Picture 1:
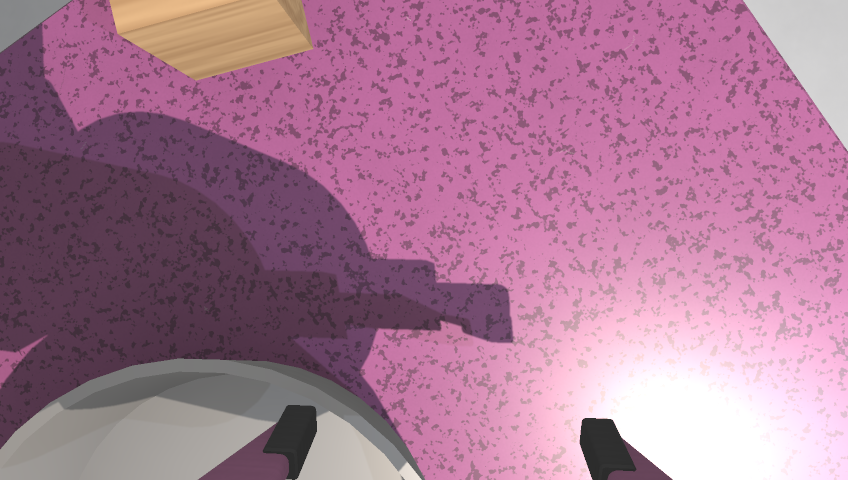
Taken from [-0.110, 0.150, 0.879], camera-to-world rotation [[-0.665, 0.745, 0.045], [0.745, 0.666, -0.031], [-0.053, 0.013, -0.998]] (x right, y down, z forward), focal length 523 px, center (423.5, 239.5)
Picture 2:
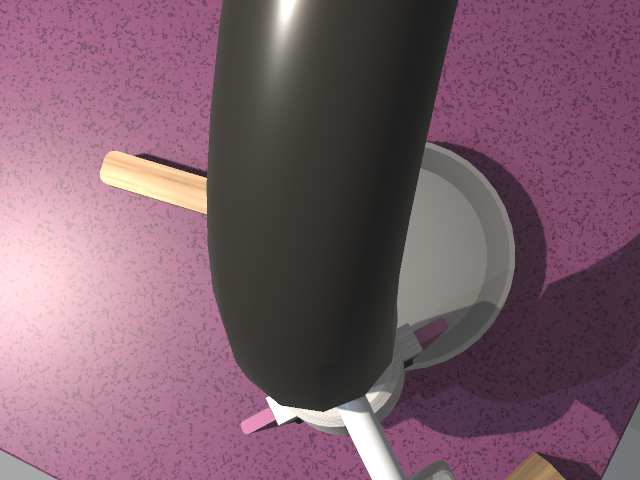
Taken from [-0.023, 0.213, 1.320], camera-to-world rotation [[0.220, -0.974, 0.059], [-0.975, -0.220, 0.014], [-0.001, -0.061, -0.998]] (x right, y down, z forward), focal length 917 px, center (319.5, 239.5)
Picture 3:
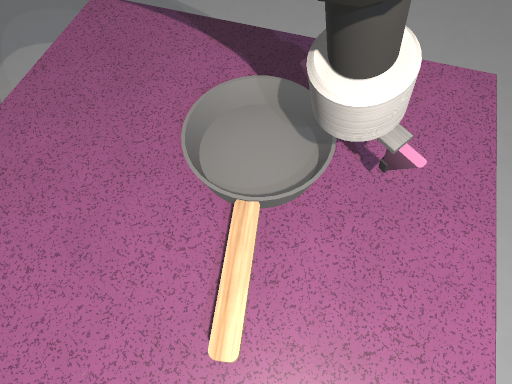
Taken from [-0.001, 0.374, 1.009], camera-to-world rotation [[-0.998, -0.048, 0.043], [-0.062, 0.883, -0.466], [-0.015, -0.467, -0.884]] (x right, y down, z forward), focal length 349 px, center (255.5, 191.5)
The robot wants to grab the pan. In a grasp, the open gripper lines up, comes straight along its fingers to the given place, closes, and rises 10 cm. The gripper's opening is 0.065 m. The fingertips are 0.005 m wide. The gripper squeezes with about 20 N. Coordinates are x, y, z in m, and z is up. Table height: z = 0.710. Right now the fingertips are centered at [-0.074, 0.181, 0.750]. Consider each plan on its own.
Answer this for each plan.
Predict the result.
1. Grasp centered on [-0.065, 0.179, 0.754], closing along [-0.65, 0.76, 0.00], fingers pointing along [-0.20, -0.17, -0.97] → The fingers miss it, and close on air.
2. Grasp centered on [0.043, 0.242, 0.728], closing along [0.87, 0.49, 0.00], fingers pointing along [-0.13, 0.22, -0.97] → It swings in the fingers, since they grip too far from its center of mass.
